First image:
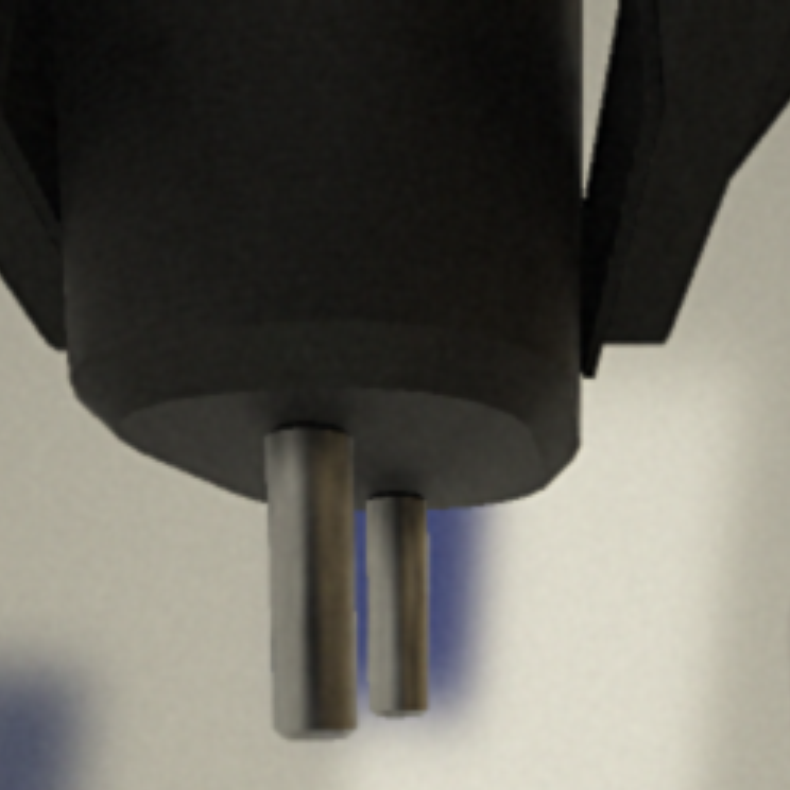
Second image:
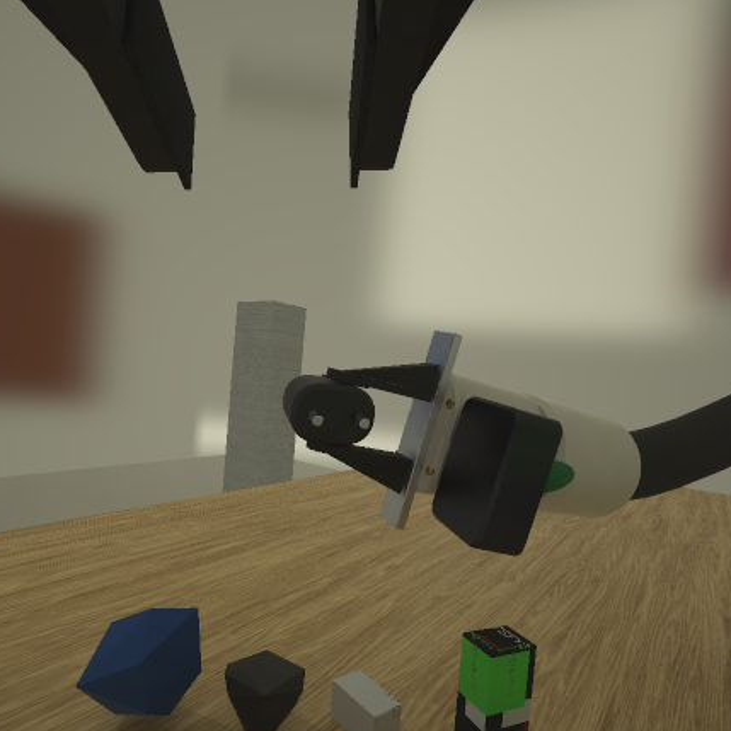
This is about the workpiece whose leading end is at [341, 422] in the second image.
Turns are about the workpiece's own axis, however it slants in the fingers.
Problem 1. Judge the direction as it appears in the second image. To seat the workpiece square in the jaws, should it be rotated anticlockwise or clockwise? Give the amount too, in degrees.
clockwise, 10 degrees
